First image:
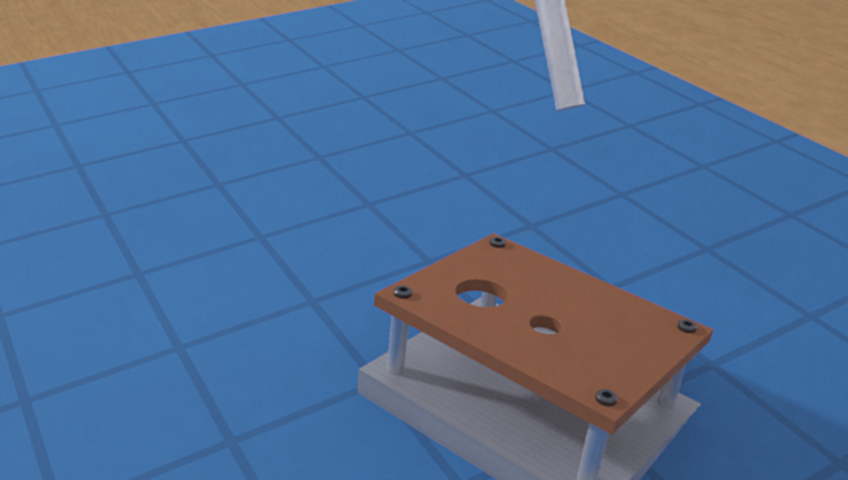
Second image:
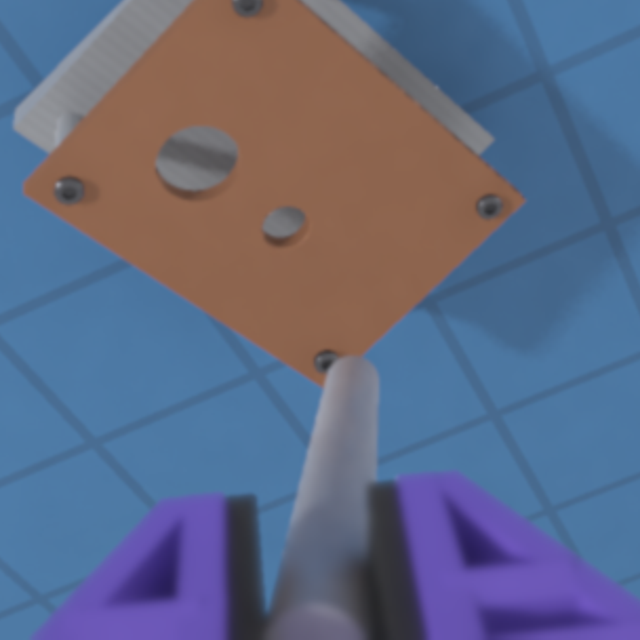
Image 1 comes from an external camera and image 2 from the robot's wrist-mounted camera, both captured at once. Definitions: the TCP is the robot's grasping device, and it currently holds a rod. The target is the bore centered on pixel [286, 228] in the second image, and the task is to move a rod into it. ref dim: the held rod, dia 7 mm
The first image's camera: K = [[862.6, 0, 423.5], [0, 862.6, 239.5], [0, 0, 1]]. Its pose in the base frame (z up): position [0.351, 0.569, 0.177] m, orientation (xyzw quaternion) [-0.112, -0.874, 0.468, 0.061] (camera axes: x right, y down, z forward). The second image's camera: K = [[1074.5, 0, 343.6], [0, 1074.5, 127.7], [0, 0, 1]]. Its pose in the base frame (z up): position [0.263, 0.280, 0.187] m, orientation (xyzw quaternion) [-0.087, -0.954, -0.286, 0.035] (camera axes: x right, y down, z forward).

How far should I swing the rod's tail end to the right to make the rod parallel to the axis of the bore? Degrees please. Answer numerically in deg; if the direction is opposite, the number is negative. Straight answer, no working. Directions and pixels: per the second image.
6

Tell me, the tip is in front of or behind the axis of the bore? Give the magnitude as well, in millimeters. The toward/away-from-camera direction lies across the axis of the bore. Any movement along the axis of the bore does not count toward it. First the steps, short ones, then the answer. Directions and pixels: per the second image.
The second image: tip at (352, 381), bore at (286, 228)
The first image: tip at (570, 107), bore at (546, 324)
Let g be the gap along the axis, d the offset away from the second image's camera, and s the offset to the right in the second image
s ≈ 2.2 mm
In the second image it looks 22.3 mm out along the axis: 0.55 g + 0.83 d - 0.01 s = 22.3
In the first image it looks 53.9 mm out along the axis: 0.85 g - 0.44 d + 0.28 s = 53.9
Solving: g = 57.0 mm, d = -10.9 mm
=> in front, 10.9 mm

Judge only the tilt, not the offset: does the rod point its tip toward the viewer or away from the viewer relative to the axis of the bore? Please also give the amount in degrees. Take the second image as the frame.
away, 30°
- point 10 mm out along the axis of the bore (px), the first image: (552, 292)
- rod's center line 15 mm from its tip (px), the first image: (559, 48)
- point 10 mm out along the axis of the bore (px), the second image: (295, 257)
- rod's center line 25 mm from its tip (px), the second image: (345, 433)
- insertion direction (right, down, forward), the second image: [-0.22, -0.44, 0.87]
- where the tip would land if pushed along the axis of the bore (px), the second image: (281, 176)
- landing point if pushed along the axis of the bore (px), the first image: (535, 302)
